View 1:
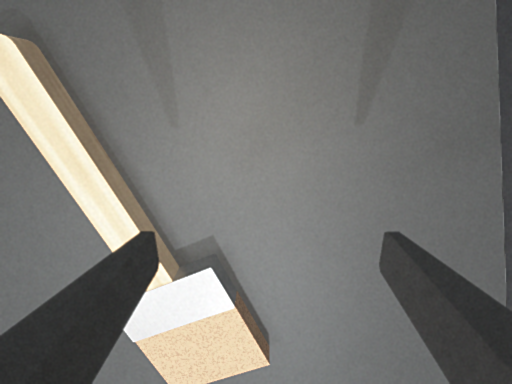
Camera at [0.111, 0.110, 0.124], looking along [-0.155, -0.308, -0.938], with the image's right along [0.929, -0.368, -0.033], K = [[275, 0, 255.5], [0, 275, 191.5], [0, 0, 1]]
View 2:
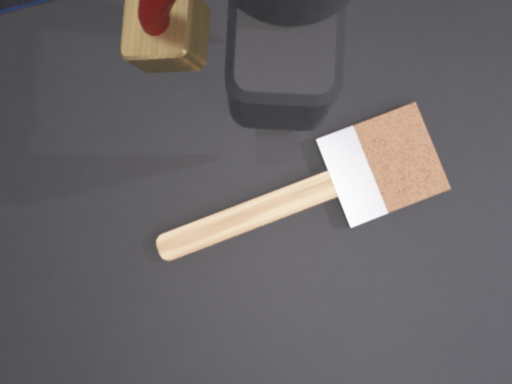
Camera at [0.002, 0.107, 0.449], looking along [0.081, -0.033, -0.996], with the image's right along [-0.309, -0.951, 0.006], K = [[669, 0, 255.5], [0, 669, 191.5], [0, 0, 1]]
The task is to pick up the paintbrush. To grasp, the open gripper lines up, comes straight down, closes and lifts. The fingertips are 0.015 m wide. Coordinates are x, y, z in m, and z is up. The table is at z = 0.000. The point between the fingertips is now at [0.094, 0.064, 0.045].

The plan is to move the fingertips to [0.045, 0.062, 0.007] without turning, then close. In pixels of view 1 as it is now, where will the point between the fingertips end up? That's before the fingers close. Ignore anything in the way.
[174, 240]

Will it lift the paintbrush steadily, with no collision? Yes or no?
Yes
